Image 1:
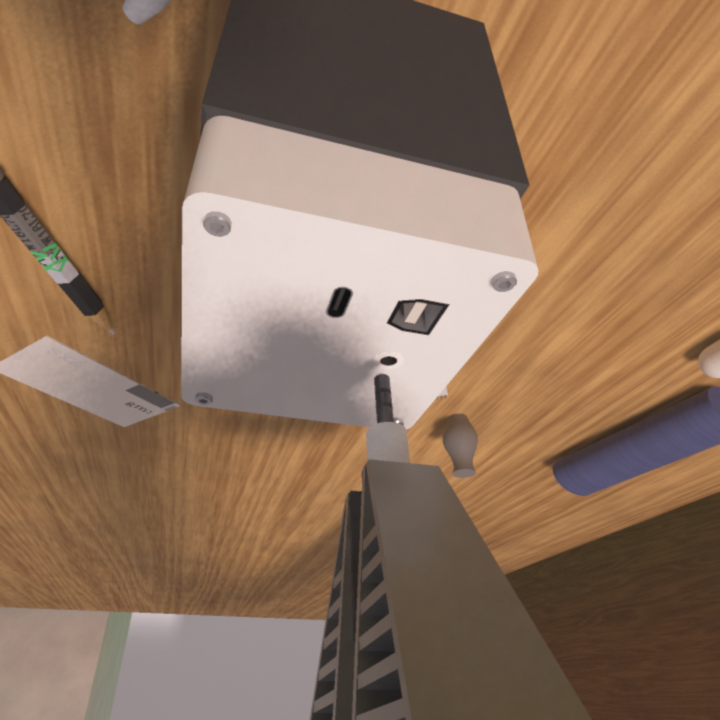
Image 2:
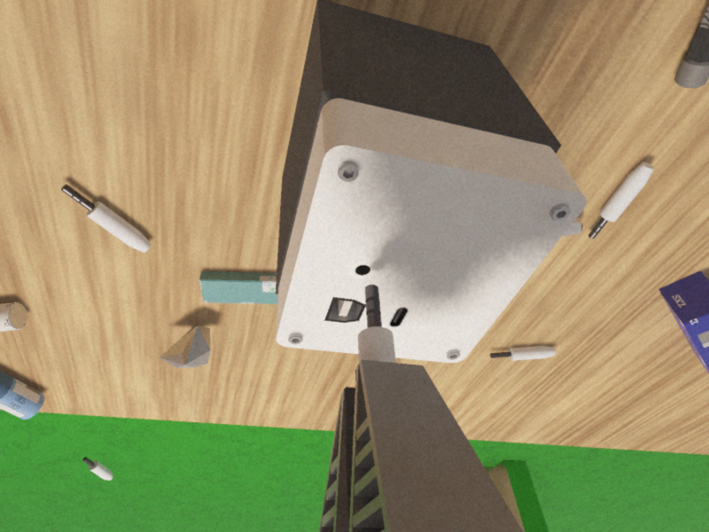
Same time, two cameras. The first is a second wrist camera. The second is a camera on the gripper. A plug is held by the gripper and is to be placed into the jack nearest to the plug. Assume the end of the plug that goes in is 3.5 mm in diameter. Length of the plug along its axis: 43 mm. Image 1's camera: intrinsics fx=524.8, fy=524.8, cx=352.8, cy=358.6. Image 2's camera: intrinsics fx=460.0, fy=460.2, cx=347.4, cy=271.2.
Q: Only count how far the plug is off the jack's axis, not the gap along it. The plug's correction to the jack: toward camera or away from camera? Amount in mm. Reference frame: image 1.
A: Away from camera, 1 mm.
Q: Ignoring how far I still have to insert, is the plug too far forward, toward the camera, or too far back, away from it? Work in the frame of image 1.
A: It's too far forward.
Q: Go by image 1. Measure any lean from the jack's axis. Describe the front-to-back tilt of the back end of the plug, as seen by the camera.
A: Leaning toward the camera
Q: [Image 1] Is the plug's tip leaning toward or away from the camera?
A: It's leaning away from the camera.
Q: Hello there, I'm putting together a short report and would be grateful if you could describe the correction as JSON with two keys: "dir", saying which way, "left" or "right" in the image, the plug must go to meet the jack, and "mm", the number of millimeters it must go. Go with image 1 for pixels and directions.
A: {"dir": "right", "mm": 2}
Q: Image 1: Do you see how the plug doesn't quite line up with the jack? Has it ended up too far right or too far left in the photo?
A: It's ended up too far left.
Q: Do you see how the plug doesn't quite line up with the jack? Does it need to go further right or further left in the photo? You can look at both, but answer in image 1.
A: It needs to go further right.
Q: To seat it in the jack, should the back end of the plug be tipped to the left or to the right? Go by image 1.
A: left
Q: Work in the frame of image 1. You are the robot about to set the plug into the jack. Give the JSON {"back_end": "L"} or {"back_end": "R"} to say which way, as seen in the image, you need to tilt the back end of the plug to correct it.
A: {"back_end": "L"}
